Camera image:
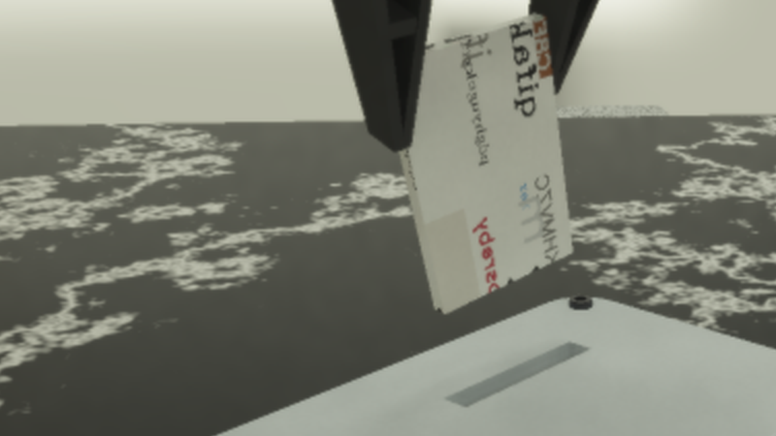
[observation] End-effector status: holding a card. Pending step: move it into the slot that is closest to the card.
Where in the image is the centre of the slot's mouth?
(521, 372)
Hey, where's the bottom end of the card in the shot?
(506, 280)
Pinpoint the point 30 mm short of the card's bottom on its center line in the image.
(468, 54)
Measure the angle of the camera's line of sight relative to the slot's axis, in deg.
66°
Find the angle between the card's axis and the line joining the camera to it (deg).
64°
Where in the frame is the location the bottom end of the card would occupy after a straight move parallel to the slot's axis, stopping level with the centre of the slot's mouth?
(512, 356)
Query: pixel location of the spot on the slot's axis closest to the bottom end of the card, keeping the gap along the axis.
(515, 294)
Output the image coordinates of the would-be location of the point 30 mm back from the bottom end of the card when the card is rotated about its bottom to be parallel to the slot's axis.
(488, 46)
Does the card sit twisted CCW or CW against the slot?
It sits twisted 7° CW.
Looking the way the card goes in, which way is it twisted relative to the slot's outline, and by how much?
Clockwise, 7°
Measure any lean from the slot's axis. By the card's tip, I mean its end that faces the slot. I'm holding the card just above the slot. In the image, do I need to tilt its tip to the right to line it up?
No
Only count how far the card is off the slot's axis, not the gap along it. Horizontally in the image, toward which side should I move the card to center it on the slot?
The right.
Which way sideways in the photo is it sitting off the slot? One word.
left
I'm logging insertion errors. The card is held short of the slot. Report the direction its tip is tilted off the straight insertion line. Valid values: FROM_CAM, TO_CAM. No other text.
FROM_CAM
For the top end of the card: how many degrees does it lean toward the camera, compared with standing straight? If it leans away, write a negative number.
+7°
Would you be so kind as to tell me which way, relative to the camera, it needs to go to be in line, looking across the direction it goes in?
Toward the camera
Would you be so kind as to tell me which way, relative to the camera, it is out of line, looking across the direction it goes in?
Away from the camera
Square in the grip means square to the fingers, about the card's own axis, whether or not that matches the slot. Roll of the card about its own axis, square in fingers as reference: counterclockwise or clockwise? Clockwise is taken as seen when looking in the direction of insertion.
clockwise
